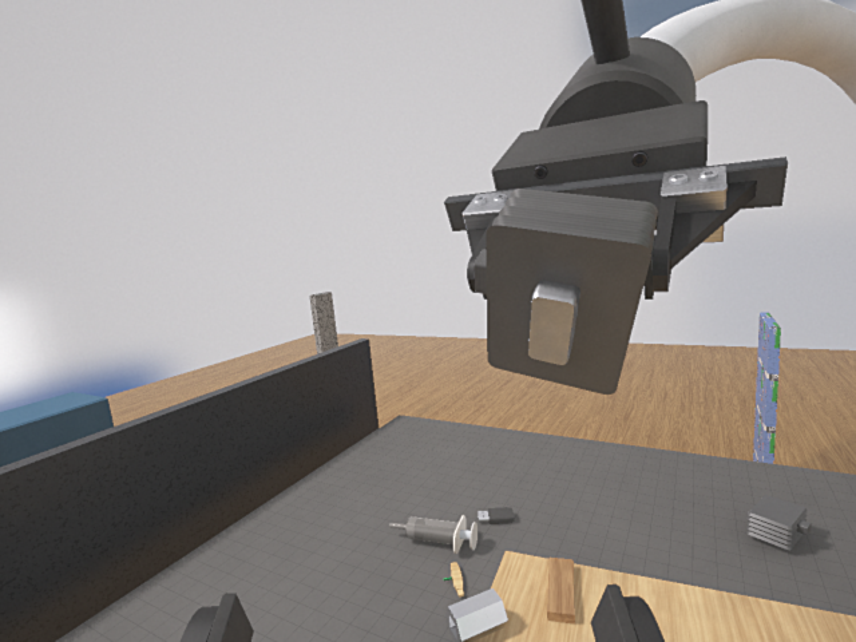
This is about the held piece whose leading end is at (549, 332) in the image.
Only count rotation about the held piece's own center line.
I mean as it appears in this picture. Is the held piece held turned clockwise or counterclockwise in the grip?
clockwise

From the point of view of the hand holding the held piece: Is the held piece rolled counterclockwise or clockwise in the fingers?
counterclockwise
